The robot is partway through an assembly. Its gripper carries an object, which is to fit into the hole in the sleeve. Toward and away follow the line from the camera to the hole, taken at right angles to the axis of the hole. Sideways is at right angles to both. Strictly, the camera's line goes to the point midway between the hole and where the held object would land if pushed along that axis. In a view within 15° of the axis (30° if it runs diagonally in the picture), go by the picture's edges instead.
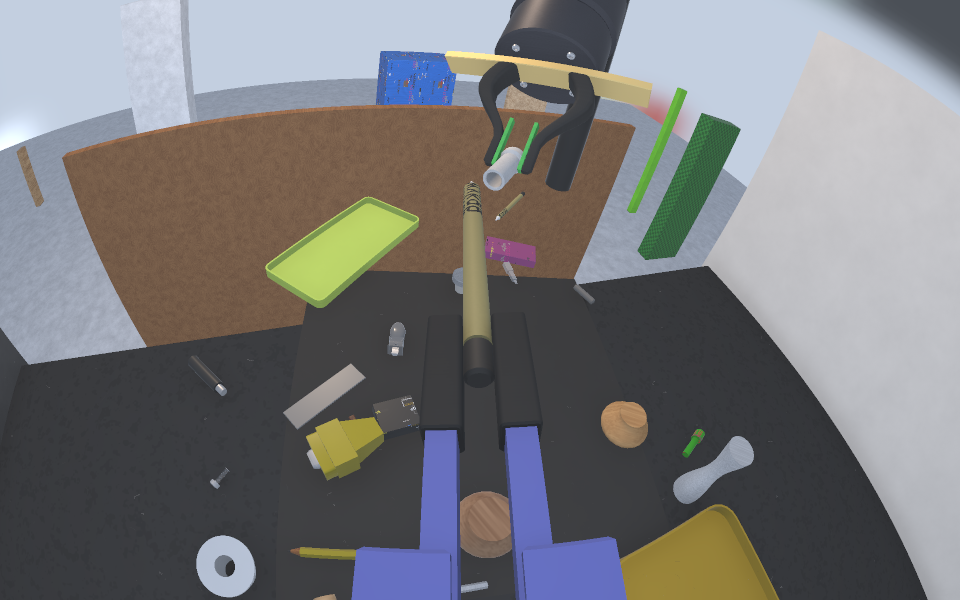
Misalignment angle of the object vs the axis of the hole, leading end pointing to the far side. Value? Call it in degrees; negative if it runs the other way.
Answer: 20
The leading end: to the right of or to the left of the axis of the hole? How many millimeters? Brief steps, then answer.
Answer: Leading end at (471, 181), hole at (493, 180)
Gap along the axis ≈ 7.0 mm
Pushed straight in, it lands at (477, 176)
Its miss has a component of 14.4 px left
Scale that way ≈ 1.94 px/mm
Offset = 14.4 / 1.94 = 7.4 mm
Final answer: 7.4 mm left
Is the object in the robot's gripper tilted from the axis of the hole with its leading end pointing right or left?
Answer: Left
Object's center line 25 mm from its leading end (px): (472, 203)
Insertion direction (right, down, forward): [0.41, -0.63, 0.66]
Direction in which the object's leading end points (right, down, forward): [-0.03, -0.64, 0.77]
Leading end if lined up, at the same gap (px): (488, 185)
